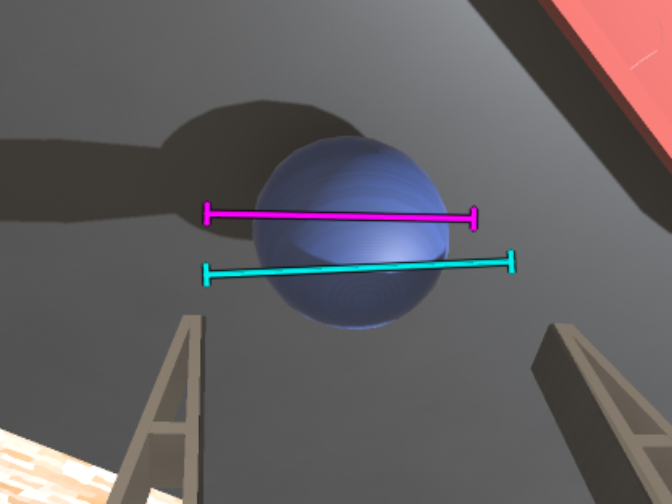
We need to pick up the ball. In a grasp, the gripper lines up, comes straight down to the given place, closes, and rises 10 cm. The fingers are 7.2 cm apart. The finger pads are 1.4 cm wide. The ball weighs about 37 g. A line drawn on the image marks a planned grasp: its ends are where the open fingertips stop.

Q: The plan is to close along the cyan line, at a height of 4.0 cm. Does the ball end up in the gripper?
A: Yes.
